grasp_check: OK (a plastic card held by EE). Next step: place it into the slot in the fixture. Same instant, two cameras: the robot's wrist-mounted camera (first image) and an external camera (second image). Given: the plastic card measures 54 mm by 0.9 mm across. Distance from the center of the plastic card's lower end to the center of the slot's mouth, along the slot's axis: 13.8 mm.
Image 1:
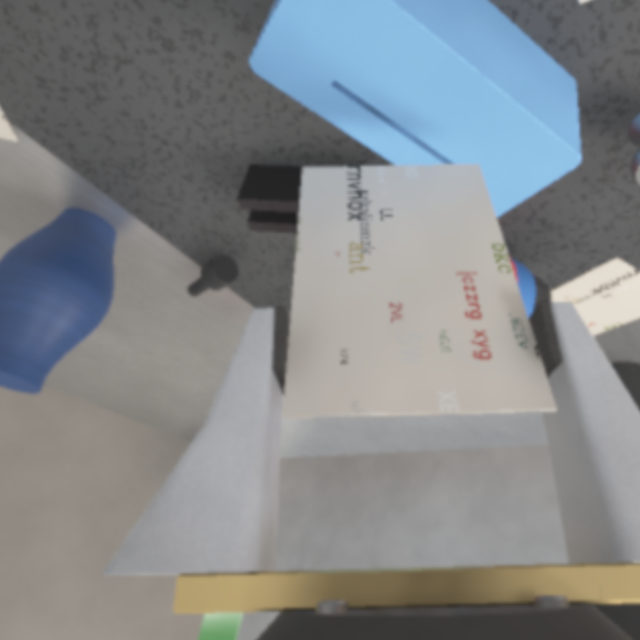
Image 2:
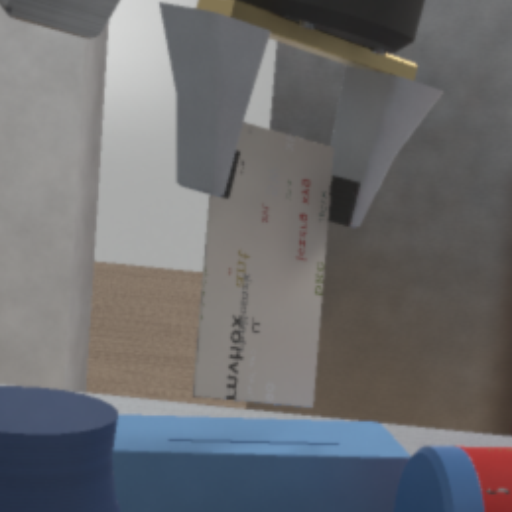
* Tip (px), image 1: (391, 166)
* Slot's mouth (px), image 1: (405, 133)
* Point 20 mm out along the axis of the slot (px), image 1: (397, 179)
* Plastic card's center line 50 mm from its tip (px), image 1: (404, 283)
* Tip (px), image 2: (255, 402)
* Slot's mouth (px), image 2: (255, 442)
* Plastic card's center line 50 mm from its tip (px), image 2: (268, 244)
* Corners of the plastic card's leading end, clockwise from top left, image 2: (195, 396), (197, 396), (310, 407), (308, 407)
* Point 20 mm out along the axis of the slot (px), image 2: (260, 381)
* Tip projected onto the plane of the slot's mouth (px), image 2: (251, 444)
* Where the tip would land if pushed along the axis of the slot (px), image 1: (396, 135)
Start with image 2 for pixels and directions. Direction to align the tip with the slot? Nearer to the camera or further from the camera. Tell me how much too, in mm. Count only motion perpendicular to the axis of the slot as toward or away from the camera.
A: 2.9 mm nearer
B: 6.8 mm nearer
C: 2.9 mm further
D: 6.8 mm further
C
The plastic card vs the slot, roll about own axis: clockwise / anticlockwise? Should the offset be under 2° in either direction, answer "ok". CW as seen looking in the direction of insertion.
Anticlockwise
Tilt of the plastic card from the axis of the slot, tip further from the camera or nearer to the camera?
Nearer
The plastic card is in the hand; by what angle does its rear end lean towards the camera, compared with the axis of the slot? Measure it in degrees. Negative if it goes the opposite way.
-15
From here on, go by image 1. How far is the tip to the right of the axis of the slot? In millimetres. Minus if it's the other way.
-2.7
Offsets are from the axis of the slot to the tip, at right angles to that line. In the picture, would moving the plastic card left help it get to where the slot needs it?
No
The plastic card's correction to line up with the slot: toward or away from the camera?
Toward
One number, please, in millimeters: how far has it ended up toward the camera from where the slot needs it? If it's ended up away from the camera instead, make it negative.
-1.4 mm
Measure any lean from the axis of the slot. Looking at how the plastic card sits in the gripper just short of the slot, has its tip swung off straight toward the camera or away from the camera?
Its tip has swung 12° away from the camera.
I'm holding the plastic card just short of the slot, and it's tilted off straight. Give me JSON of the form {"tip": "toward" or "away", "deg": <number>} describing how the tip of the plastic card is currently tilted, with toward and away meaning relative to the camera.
{"tip": "away", "deg": 12}
